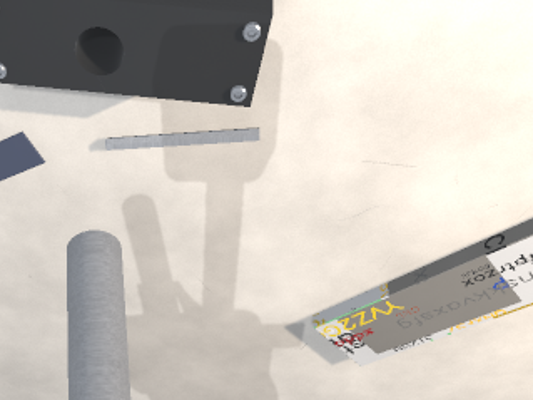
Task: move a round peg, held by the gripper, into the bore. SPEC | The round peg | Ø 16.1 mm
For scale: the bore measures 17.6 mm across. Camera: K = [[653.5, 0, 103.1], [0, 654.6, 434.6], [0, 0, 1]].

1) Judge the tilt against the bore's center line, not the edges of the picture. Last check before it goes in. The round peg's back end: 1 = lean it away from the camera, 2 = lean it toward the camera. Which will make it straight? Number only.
1

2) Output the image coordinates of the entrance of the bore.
(99, 52)

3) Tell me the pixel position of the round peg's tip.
(93, 246)

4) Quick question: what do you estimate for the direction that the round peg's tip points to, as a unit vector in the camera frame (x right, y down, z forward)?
[-0.03, -0.89, 0.45]

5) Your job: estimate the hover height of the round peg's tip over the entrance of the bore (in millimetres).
88.4 mm

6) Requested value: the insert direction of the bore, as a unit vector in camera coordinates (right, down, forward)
[0.12, -0.89, 0.44]

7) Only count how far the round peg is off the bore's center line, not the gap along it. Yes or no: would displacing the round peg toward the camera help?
No

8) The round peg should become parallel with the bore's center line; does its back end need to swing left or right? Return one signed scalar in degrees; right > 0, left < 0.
-9

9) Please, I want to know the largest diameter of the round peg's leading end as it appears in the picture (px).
45 px

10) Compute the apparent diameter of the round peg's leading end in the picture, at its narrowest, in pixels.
32 px

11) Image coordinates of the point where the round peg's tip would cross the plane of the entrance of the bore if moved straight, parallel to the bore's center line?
(125, 53)

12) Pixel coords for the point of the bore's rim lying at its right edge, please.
(123, 57)

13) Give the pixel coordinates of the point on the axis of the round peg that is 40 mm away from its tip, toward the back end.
(98, 362)

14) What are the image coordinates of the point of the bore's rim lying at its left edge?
(74, 46)

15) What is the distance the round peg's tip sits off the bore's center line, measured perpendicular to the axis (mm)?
9.4 mm
